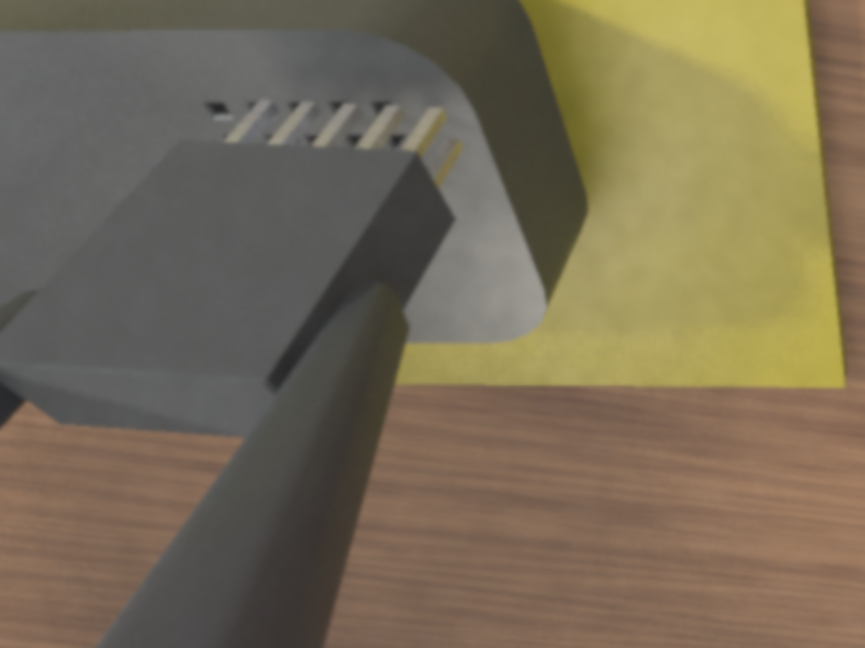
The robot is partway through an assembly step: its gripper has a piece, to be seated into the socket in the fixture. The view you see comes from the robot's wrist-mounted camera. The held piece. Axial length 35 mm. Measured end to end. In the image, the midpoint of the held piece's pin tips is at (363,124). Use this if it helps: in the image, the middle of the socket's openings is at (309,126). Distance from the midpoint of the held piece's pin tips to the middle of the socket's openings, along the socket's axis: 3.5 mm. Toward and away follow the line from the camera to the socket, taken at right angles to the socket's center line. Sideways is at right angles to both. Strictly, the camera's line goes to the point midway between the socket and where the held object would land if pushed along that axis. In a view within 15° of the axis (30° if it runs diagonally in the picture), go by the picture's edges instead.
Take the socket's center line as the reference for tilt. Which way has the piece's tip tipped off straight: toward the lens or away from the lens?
Toward the lens, by 6.9°.
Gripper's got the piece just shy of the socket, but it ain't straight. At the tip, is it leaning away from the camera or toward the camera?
Toward
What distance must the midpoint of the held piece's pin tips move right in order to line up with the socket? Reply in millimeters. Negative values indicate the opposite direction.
-4.2
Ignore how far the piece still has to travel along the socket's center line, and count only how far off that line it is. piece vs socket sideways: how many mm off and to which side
4.2 mm, right
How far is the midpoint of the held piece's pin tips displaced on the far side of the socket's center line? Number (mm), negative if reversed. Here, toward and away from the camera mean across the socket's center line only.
-9.3
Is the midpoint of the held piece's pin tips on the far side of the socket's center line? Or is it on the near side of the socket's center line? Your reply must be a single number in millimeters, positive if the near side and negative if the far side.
9.3
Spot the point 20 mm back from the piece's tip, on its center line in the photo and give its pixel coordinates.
(258,266)
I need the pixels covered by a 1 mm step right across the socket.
9.3
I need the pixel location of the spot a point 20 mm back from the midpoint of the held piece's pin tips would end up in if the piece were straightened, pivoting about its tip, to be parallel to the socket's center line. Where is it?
(259,252)
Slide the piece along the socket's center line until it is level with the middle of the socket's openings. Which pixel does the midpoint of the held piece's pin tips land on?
(378,105)
